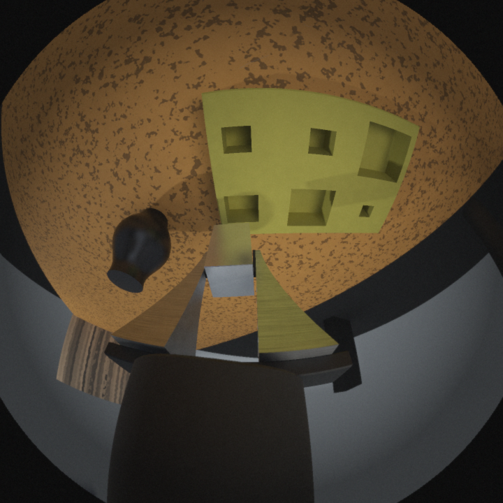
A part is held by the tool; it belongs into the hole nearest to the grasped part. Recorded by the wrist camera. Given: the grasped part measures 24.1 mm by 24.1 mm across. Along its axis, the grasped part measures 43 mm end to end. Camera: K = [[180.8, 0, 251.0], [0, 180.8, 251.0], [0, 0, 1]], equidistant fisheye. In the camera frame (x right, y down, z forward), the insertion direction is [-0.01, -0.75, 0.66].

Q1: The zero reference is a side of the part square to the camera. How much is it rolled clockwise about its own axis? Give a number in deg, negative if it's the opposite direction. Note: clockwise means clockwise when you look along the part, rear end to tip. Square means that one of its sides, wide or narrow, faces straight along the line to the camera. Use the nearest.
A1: -8

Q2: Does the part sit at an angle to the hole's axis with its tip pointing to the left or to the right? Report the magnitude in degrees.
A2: 1° left

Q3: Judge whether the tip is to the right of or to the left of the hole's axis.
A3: Left

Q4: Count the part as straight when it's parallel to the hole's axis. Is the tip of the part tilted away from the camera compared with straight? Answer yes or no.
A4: yes

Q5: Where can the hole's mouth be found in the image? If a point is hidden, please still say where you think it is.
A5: [242, 209]

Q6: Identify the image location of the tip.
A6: [233, 238]

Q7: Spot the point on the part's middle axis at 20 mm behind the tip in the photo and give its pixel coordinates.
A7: [232, 255]

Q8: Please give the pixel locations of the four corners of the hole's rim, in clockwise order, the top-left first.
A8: [223, 196], [258, 194], [258, 221], [227, 223]

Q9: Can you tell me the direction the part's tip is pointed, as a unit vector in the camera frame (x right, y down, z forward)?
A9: [-0.05, -0.60, 0.80]

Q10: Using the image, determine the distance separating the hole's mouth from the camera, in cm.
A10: 15.6 cm

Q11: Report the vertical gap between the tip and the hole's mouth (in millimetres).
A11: 35.4

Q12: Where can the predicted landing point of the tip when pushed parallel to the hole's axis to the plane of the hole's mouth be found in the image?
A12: [235, 209]

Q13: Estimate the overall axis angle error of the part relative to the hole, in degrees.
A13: 12
